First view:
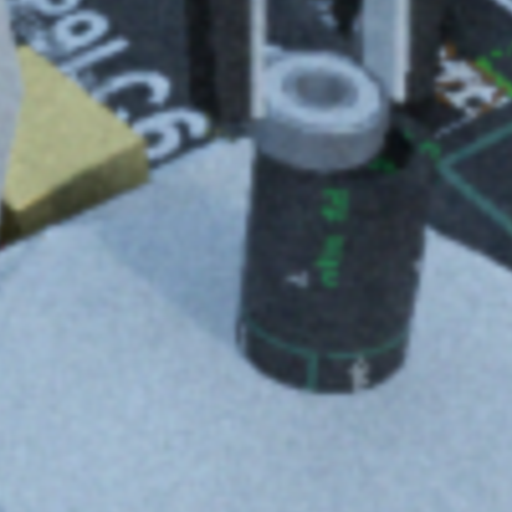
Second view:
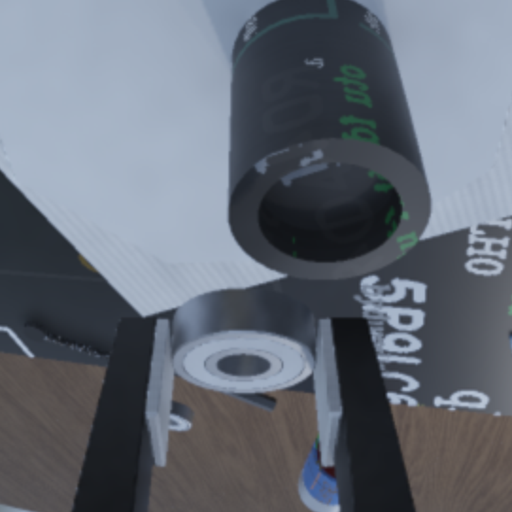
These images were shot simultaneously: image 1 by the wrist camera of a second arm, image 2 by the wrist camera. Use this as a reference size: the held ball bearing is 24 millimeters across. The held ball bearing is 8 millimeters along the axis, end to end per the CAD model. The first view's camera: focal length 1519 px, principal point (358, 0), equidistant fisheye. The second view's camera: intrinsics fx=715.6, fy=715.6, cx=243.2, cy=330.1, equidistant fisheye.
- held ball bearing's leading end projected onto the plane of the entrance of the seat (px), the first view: (305, 190)
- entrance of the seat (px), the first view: (348, 143)
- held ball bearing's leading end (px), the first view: (313, 126)
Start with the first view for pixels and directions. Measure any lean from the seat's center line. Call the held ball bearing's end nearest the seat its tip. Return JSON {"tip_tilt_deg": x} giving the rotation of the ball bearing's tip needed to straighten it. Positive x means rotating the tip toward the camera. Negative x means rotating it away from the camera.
{"tip_tilt_deg": 6}
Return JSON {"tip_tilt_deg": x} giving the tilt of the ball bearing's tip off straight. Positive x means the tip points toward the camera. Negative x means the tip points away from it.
{"tip_tilt_deg": -6}
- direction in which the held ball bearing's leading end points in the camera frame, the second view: [0.01, -0.89, 0.46]
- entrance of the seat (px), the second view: (330, 216)
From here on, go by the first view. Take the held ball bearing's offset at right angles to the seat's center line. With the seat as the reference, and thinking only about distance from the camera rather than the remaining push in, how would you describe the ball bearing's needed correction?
Further from the camera
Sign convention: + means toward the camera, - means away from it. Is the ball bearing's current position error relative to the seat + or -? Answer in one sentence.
The error is +.
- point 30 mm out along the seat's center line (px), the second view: (344, 370)
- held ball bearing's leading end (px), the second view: (244, 323)
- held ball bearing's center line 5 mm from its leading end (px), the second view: (243, 350)
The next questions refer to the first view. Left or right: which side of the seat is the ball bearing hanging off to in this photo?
left
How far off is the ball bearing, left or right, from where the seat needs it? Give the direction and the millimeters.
6 mm left
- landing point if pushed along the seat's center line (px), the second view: (244, 265)
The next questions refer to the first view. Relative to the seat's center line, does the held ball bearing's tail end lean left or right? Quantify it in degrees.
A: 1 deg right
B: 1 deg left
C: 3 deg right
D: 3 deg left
C
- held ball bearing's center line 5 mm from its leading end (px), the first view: (317, 102)
